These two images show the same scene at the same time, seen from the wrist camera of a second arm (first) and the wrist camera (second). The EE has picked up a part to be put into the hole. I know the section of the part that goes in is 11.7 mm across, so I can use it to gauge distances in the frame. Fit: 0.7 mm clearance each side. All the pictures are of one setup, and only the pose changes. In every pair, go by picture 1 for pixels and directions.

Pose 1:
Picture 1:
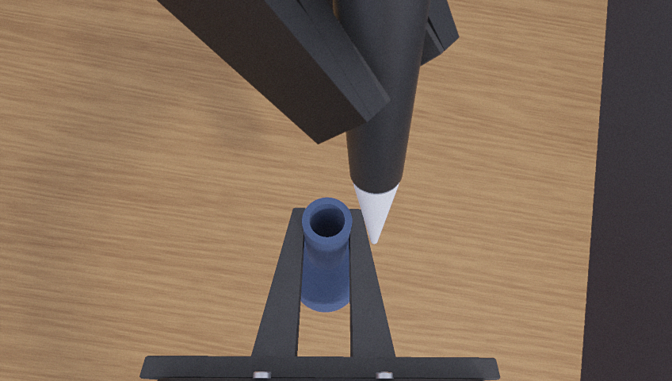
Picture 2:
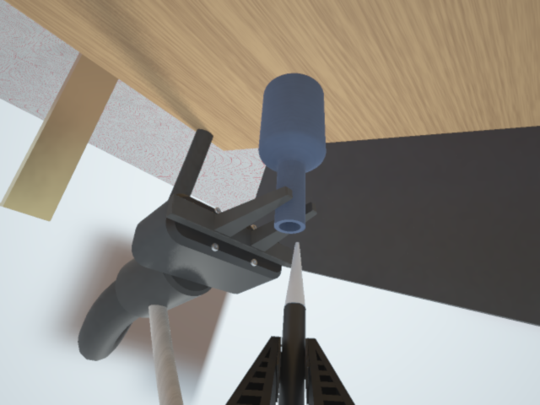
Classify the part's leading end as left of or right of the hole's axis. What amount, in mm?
18 mm right

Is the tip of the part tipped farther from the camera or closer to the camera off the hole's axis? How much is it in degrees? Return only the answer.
3 degrees closer

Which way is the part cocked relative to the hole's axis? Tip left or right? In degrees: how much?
8 degrees right

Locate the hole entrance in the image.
(327, 220)

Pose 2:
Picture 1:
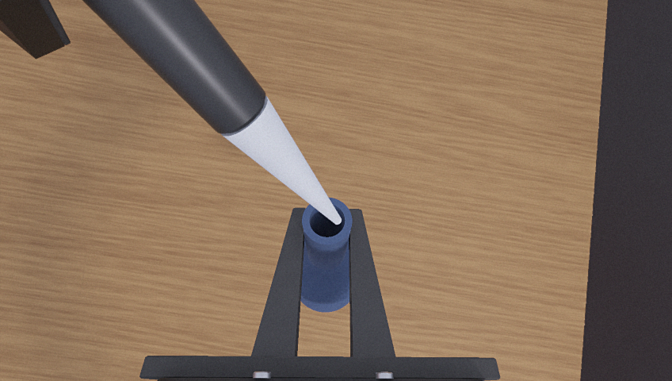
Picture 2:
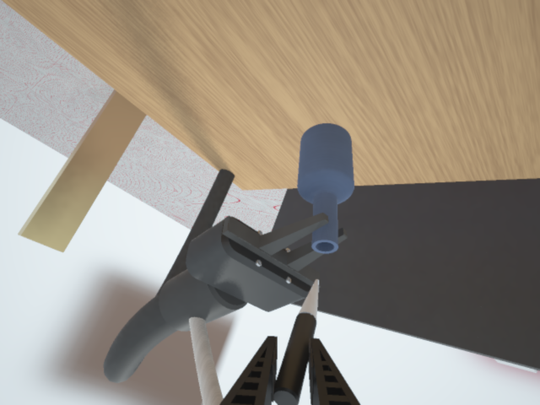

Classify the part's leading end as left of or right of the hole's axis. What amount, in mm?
3 mm right

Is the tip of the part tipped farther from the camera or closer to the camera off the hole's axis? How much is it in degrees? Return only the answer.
13 degrees closer

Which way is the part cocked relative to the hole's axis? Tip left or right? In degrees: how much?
30 degrees right

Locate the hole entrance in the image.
(327, 220)

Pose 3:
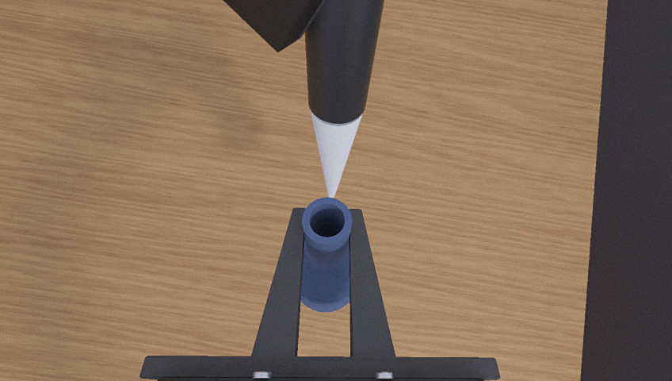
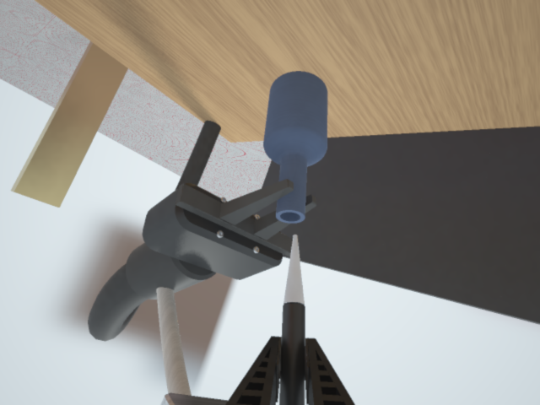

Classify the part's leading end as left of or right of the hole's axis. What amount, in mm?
1 mm right

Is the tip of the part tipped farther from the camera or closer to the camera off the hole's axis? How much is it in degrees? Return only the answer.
2 degrees closer

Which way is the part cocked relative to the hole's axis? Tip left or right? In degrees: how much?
0 degrees

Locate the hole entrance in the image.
(327, 220)

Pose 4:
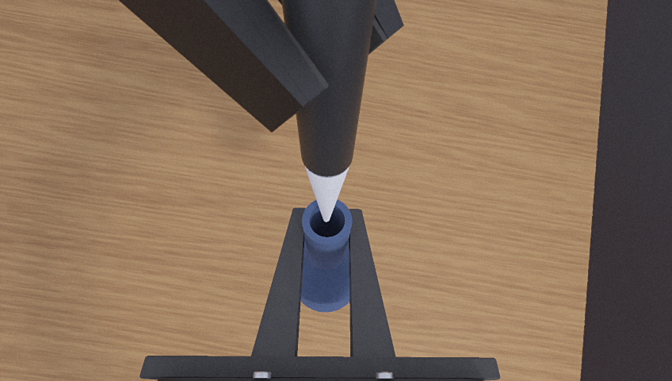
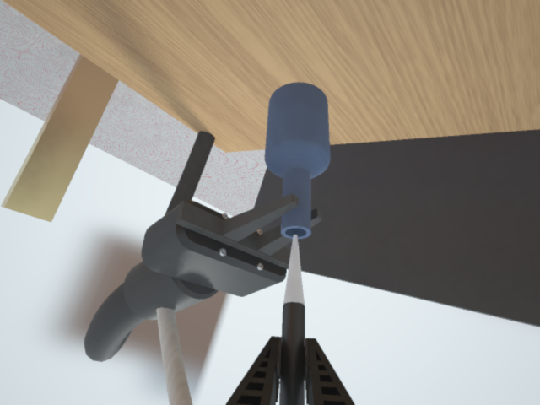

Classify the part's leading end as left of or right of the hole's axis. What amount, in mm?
0 mm

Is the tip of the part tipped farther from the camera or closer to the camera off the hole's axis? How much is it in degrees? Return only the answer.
0 degrees

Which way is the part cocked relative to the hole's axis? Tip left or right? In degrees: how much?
0 degrees

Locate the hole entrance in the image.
(327, 220)

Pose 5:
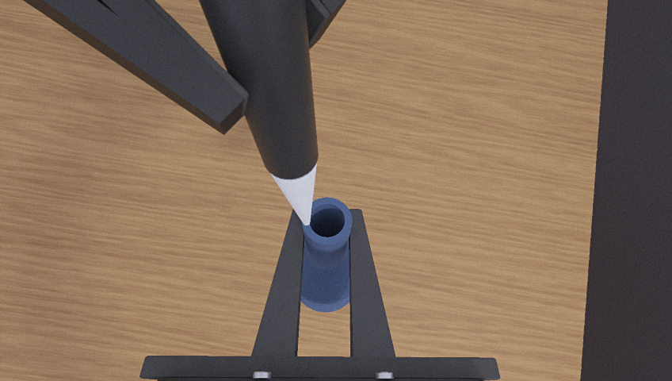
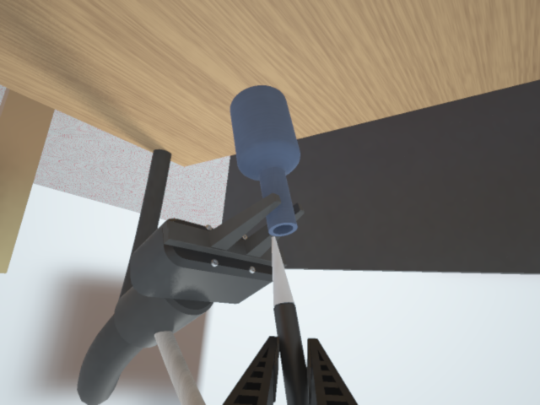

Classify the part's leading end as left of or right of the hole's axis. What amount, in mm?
7 mm left

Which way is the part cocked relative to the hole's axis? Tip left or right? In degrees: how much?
2 degrees right

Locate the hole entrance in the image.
(327, 220)

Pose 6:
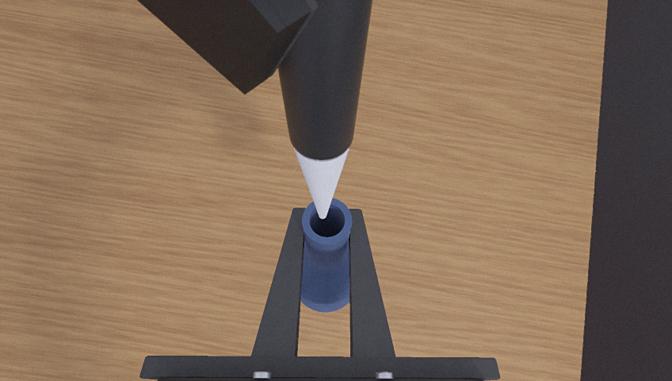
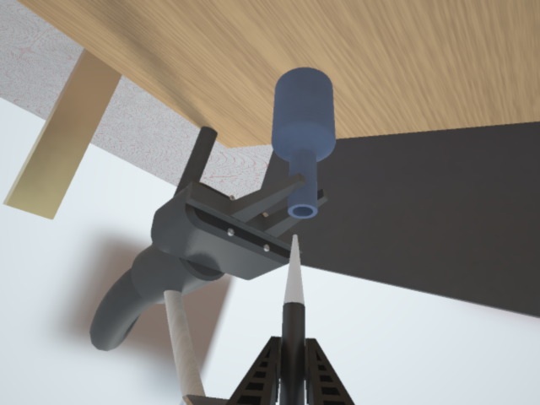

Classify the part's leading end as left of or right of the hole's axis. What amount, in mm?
2 mm left

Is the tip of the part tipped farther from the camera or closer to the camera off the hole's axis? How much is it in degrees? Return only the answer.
0 degrees

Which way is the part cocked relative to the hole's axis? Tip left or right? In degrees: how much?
0 degrees

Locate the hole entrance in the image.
(327, 220)
